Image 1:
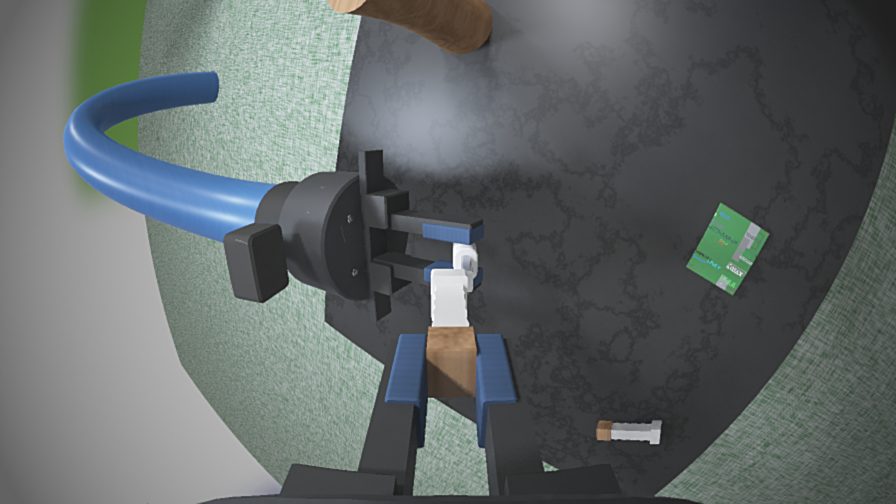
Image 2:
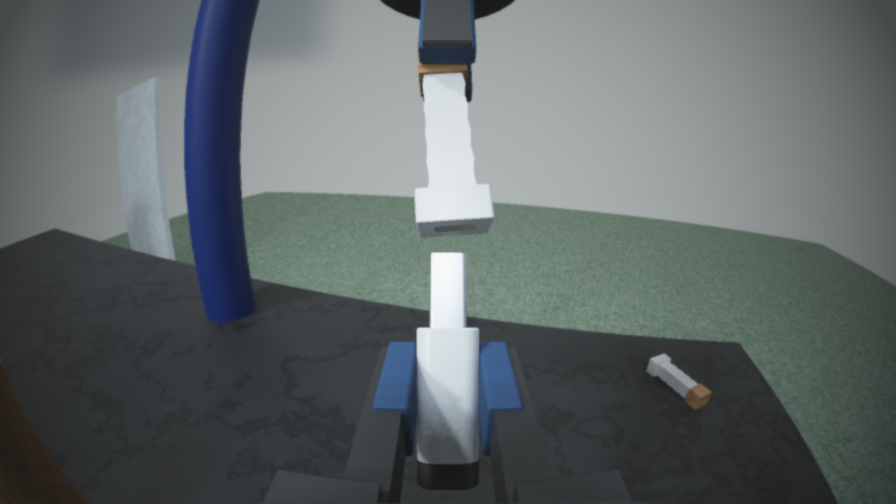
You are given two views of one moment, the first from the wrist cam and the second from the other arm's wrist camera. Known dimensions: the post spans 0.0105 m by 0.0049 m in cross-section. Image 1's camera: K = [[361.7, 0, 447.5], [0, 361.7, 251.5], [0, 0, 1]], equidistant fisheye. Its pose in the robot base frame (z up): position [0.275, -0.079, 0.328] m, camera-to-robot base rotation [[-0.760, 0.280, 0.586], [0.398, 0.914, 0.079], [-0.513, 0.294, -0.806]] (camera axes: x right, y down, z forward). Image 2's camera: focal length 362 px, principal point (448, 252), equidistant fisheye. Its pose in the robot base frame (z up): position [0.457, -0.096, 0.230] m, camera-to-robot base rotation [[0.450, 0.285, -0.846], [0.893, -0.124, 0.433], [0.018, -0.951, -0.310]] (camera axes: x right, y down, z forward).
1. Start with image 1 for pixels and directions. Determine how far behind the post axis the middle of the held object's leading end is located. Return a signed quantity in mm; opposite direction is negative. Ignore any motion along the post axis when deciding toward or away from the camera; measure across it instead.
1.5
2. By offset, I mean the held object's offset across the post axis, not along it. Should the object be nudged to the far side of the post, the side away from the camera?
No
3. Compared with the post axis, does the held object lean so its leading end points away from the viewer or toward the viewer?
Away
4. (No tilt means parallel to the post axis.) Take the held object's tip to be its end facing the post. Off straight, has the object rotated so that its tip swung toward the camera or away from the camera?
Away from the camera
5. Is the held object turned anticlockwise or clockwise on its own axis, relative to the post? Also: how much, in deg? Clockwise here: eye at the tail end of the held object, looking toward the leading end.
0.0°
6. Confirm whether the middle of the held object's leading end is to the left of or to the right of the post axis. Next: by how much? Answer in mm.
Left, 8.4 mm
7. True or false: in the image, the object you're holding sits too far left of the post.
True
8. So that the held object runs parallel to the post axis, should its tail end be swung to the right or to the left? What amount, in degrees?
Left, 1.1°
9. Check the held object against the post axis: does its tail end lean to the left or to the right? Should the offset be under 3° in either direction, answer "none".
none
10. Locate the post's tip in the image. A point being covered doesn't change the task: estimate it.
(467, 281)
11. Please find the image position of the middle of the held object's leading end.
(448, 291)
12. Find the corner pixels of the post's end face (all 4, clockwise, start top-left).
(462, 270), (473, 270), (472, 292), (461, 292)
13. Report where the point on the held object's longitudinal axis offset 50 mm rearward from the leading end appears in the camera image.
(450, 348)
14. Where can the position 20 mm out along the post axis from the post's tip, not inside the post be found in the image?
(469, 301)
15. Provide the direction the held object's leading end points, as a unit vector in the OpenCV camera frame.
[-0.01, -0.25, 0.97]
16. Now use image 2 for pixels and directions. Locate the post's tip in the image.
(448, 255)
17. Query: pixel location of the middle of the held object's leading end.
(455, 228)
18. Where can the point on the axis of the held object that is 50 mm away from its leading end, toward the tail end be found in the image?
(443, 85)
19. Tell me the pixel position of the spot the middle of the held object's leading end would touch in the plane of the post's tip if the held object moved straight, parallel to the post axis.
(455, 249)
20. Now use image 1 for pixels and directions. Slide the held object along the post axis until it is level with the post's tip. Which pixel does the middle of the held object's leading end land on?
(449, 285)
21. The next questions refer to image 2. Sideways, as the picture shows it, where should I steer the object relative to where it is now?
Further left
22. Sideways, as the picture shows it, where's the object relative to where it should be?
Too far right
